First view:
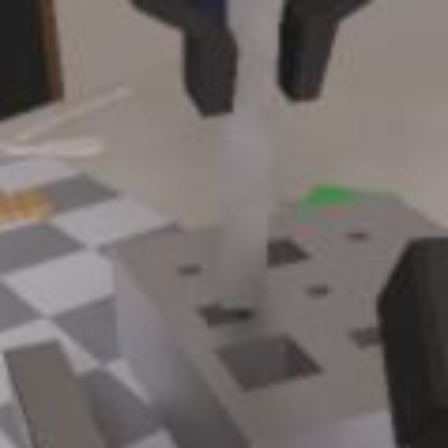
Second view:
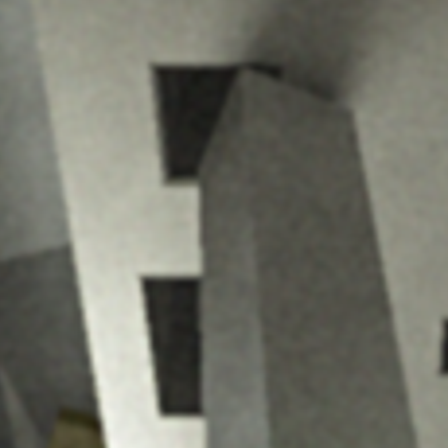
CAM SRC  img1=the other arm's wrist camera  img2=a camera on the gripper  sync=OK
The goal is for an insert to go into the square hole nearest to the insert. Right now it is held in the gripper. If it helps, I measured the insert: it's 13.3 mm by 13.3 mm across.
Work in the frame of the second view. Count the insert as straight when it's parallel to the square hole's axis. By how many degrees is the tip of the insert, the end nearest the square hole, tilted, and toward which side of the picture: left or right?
4° to the left
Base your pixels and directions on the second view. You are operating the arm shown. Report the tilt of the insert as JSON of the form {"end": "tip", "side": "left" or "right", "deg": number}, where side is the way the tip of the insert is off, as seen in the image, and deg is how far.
{"end": "tip", "side": "left", "deg": 4}
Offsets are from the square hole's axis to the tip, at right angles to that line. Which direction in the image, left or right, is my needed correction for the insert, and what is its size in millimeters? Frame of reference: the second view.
Left, 5.9 mm
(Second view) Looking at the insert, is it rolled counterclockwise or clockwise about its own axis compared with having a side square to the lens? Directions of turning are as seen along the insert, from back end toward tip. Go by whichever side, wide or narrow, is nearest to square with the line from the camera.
Clockwise
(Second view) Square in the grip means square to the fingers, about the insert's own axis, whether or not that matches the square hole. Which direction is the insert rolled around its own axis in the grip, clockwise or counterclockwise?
Clockwise
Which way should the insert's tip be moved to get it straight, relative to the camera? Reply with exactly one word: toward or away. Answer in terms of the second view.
toward
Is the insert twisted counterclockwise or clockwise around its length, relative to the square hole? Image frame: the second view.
Clockwise
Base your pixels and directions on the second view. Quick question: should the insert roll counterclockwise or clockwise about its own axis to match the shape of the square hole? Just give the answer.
Counterclockwise
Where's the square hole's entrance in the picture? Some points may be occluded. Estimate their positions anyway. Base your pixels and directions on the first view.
(224, 311)
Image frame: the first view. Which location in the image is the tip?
(242, 299)
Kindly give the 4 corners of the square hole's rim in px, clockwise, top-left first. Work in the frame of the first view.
(195, 306), (236, 297), (254, 316), (211, 326)
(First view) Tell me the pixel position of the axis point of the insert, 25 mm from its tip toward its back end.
(245, 221)
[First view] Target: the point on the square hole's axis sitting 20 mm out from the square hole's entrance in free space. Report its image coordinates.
(222, 251)
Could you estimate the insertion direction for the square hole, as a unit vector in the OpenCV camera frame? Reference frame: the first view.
[0.07, 0.87, 0.49]
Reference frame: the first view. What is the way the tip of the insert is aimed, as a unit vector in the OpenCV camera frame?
[0.01, 0.89, 0.45]
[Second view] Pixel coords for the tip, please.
(274, 141)
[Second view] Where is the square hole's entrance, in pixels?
(222, 127)
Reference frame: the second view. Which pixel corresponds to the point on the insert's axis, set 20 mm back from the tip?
(284, 240)
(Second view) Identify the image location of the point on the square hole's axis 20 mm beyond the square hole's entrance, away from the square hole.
(214, 226)
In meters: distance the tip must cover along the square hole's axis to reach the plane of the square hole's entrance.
0.0029 m
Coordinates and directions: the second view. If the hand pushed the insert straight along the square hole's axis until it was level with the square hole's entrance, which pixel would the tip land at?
(275, 128)
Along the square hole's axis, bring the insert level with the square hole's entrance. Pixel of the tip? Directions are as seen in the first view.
(242, 307)
